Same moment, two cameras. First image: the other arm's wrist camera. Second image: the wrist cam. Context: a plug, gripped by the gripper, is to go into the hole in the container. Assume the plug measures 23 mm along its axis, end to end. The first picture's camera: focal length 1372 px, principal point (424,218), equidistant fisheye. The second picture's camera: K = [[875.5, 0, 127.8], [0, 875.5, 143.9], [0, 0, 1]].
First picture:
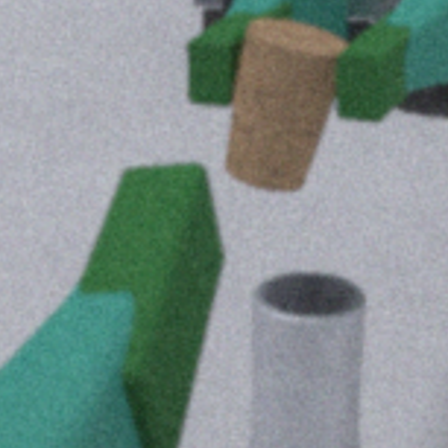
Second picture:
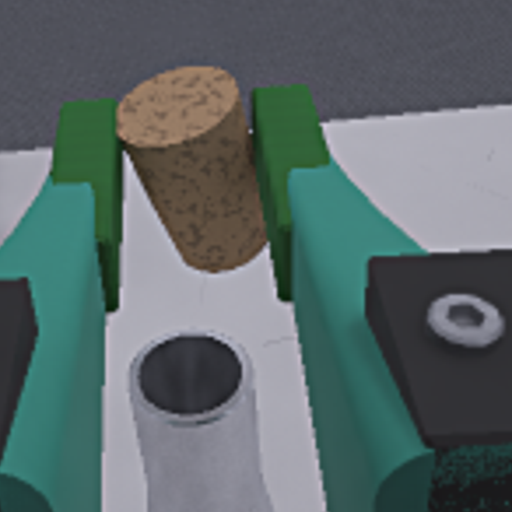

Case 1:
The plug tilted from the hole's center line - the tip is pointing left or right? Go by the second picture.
right
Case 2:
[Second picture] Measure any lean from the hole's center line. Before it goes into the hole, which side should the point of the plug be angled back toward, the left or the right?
It should be angled back toward the left.
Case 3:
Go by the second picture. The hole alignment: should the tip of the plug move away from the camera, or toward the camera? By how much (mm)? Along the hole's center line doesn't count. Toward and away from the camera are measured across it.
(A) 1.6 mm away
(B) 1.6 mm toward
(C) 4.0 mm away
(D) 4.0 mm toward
D
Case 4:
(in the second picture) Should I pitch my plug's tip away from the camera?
No.
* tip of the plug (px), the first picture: (264,174)
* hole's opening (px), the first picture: (309,294)
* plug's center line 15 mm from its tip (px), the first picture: (286,87)
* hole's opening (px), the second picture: (189,372)
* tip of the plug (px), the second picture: (223,237)
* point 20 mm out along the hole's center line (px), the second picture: (175,271)
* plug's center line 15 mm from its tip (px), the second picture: (193,155)
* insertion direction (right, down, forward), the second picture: [0.13, 0.83, 0.54]
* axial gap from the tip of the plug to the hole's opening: 21.7 mm
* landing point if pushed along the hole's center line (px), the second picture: (234,348)
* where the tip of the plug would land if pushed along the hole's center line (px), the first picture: (261,297)
